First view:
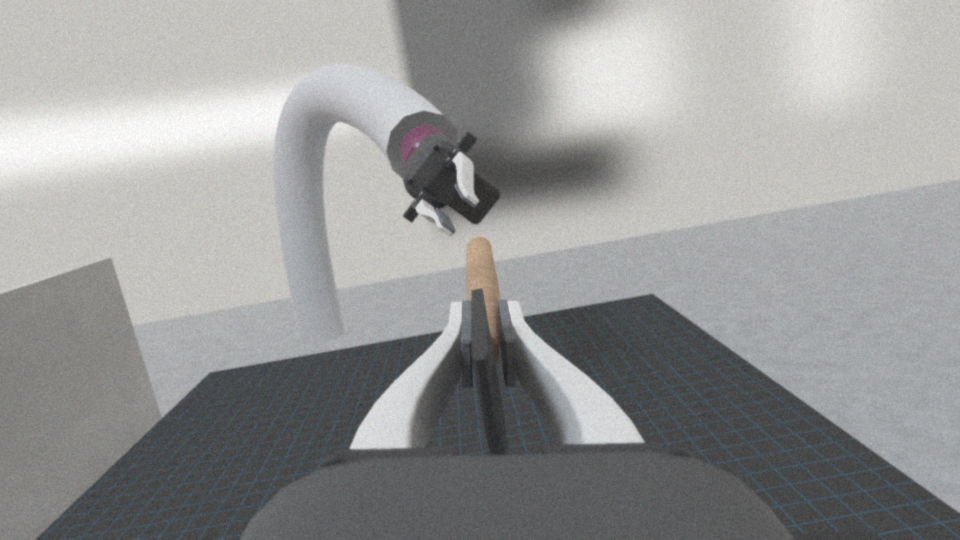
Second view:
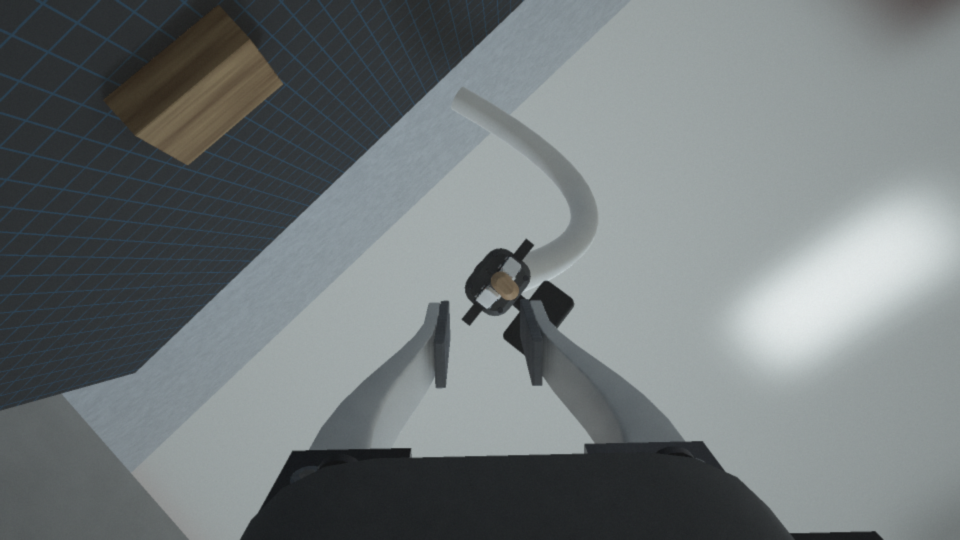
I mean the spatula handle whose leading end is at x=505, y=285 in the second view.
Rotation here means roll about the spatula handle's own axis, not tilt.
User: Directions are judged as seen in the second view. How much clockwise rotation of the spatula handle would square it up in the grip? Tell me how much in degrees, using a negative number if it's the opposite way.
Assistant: -8

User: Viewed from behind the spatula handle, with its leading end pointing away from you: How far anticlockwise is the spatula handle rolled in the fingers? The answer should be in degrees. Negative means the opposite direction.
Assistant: 8

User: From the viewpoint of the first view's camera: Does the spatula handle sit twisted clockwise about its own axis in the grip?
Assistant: no

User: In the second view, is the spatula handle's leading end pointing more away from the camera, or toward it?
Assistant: toward

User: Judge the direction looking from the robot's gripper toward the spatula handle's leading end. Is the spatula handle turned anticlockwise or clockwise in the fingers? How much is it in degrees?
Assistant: anticlockwise, 8°
